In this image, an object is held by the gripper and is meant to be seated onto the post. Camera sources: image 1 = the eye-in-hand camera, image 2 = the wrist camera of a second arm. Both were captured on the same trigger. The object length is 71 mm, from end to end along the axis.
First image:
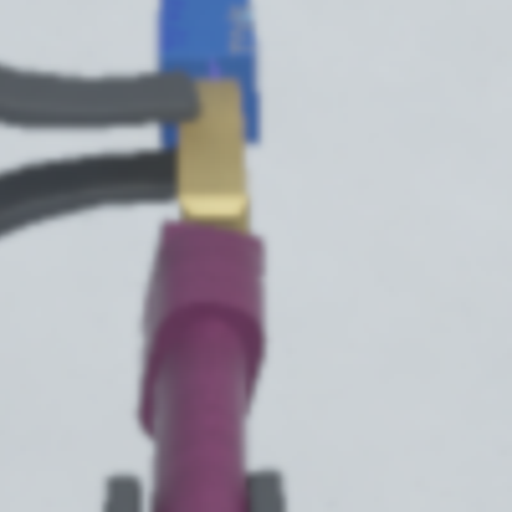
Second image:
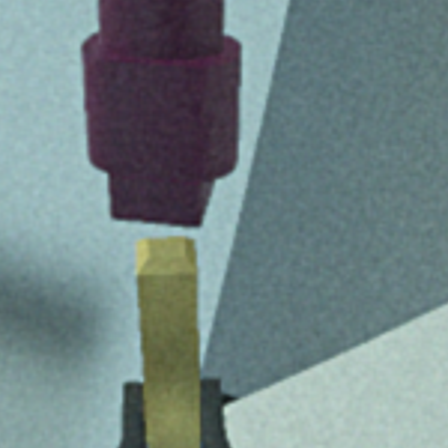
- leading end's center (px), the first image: (203, 270)
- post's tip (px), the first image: (215, 234)
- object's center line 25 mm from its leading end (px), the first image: (201, 370)
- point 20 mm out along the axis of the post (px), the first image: (218, 304)
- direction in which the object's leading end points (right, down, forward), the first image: [0.06, -0.41, 0.91]
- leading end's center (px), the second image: (164, 200)
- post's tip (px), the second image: (166, 247)
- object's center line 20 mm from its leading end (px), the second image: (162, 90)
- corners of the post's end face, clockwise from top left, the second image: (147, 237), (184, 235), (185, 257), (147, 258)
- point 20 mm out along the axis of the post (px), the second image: (161, 144)
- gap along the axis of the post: 10.5 mm
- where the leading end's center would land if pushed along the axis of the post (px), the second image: (166, 253)
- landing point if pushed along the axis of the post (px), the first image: (202, 234)
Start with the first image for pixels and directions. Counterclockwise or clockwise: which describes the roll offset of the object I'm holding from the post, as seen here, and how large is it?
Clockwise, 13°.
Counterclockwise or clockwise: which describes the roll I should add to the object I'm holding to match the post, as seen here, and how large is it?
Counterclockwise, 13°.
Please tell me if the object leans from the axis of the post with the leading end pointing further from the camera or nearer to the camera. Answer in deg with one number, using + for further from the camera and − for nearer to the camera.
-1
